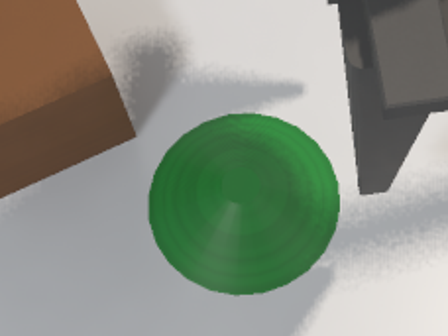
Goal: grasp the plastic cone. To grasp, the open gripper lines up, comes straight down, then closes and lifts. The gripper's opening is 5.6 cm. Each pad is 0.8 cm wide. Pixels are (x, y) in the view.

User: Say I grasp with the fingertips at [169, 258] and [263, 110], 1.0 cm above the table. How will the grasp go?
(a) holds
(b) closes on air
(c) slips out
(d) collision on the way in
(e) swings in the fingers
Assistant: c
